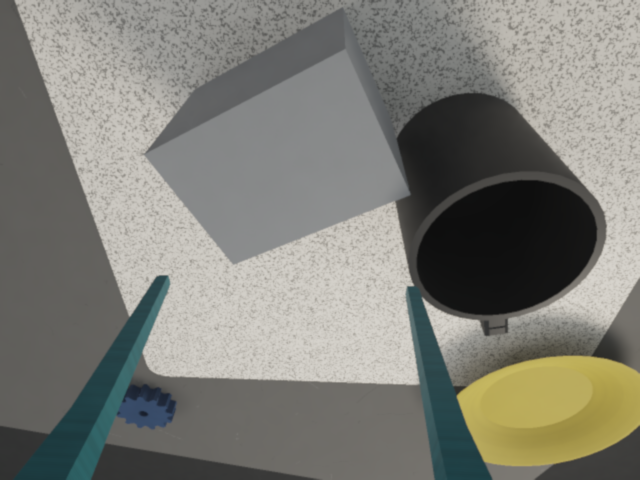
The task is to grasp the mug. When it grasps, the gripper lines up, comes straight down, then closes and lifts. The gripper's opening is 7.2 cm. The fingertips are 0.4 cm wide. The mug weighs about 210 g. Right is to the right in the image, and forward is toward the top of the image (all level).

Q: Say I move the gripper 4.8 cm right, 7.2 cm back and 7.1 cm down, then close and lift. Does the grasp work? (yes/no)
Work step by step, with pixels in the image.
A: Open fingertips: (327, 290) and (463, 297)
Their height above the table: 6.2 cm
Way in: clear.
Between the pads: nothing. They close 0.6 cm to the side of it.
Answer: no

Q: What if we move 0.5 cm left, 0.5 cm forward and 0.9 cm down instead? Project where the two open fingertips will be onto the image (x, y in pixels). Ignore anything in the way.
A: (158, 249) and (387, 259)

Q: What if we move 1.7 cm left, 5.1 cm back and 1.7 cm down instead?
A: (167, 343) and (344, 351)
